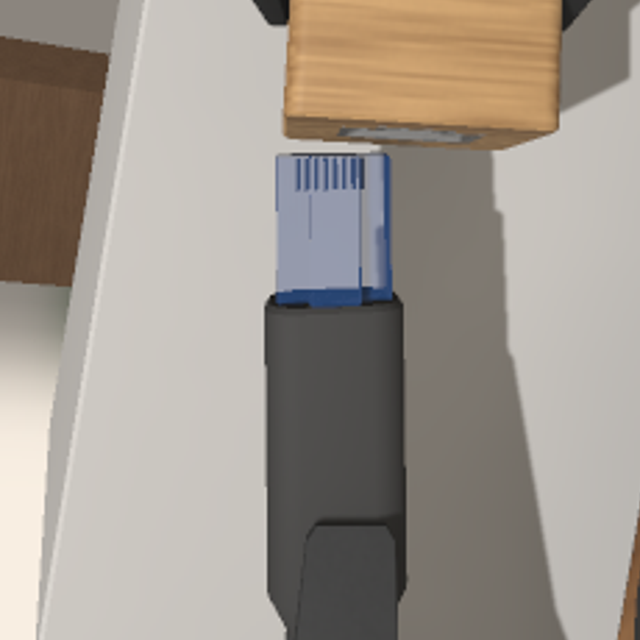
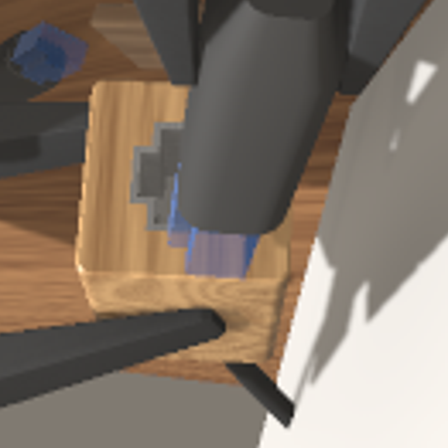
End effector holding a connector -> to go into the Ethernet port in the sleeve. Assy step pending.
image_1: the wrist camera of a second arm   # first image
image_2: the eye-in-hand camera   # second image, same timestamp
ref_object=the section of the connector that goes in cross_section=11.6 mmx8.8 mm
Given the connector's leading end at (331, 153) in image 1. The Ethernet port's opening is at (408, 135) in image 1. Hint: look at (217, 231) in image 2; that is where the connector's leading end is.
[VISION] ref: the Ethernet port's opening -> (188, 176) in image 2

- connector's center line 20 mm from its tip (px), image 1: (334, 345)
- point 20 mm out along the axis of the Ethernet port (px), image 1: (399, 335)
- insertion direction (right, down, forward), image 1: [0.04, -0.99, 0.12]
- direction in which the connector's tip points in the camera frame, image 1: [-0.01, -1.00, 0.01]
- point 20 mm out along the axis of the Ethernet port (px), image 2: (184, 103)
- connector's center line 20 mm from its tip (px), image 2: (239, 151)
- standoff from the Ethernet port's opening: 0.0020 m
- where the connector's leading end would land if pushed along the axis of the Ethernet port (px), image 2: (217, 237)
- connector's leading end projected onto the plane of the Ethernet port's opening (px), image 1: (332, 134)
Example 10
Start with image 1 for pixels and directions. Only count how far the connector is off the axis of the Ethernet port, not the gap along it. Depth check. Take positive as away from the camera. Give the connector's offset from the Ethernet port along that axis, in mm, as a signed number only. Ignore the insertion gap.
+3.1
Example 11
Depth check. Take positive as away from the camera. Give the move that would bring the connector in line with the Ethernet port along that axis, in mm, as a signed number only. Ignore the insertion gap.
-3.1
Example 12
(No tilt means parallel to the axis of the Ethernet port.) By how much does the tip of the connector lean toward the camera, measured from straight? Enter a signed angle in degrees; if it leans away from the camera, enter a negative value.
6.4°
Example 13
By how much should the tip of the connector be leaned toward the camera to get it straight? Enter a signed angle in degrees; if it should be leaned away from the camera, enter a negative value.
-6.4°
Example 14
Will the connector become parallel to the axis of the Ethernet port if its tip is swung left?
no
